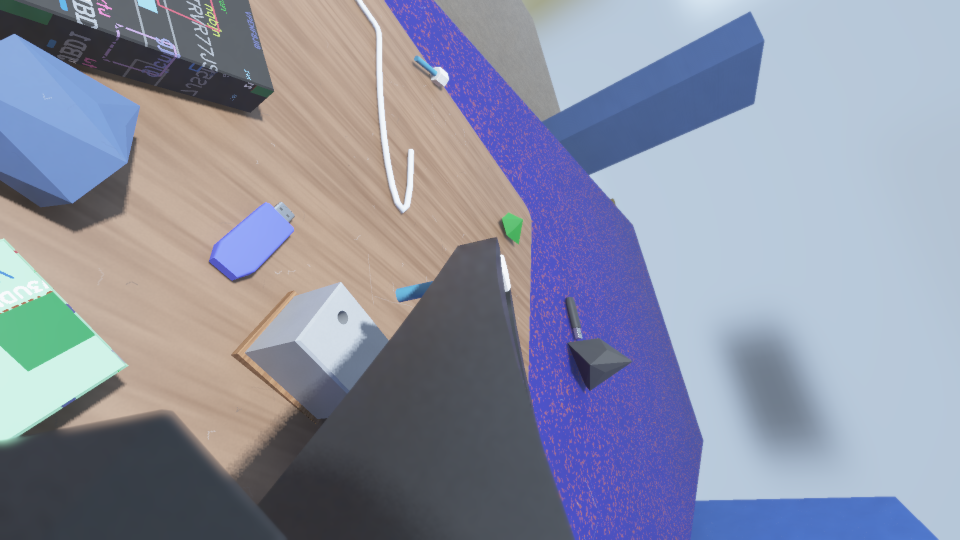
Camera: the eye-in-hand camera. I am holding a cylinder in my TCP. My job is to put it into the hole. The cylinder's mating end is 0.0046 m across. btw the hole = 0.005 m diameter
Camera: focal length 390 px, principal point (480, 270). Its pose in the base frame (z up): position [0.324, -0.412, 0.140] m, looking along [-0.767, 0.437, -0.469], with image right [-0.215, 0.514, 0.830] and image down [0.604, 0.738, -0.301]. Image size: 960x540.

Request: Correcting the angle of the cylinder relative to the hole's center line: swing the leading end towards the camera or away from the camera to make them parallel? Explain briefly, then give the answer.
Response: If it were straight, the cylinder would be seen about 52° from end-on
It's seen about 70° from end-on
Its back end leans 70 - 52 = 18° away from the camera, so its leading end points towards the camera
Answer: Away
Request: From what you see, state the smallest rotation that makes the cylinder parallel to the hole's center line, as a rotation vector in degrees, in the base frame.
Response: [12, 13, -1]
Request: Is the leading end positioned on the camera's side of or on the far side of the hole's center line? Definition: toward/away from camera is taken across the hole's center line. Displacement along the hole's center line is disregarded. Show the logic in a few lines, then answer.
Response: Leading end at (398, 295), hole at (342, 317)
Gap along the axis ≈ 27.1 mm
Pushed straight in, it lands at (338, 311)
Its miss has a component of 2.7 px towards the camera
Scale that way ≈ 2.16 px/mm
Offset = 2.7 / 2.16 = 1.2 mm
Answer: Camera's side
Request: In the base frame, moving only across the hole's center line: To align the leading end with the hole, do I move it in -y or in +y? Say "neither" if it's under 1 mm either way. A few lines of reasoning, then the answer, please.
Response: Move down in the image ≈ 2.5 mm, along [0.55, 0.83, -0.07]
Move away from the camera ≈ 1.3 mm, along [-0.84, 0.54, -0.05]
y: 2.5 × 0.83 + 1.3 × 0.54 = 2.8 mm
Answer: +y
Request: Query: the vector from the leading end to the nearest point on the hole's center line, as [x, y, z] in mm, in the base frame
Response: [0.3, 2.8, -0.2]
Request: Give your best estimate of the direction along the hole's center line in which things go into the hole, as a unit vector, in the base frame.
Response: [0.00, -0.09, -1.00]
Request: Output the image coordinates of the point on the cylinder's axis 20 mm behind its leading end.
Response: (457, 282)
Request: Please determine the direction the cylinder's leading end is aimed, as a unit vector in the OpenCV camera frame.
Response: [-0.97, 0.21, 0.14]
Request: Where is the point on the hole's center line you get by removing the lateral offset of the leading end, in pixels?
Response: (402, 302)
